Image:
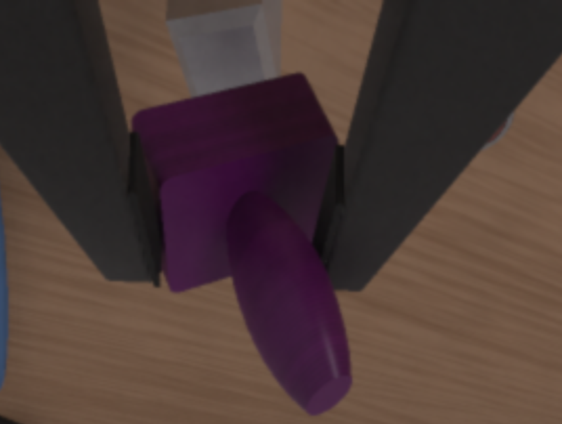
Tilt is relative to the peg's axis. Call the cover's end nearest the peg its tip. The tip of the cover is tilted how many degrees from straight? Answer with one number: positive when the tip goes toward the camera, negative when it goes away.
+3°
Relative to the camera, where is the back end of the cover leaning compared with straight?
Away from the camera
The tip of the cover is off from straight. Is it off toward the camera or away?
toward
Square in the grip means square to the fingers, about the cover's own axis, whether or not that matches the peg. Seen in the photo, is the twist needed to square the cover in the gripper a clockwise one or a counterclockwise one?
It's a counterclockwise twist.
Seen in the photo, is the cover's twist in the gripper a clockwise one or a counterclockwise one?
It's a clockwise twist.
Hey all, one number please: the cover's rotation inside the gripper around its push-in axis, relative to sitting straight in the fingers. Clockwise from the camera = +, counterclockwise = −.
2°
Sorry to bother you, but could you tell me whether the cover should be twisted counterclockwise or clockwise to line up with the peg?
Counterclockwise
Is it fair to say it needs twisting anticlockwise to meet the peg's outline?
Yes
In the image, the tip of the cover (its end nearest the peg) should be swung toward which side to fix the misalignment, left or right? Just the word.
right
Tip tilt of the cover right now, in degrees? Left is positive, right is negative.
+25°
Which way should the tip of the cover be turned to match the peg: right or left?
Right
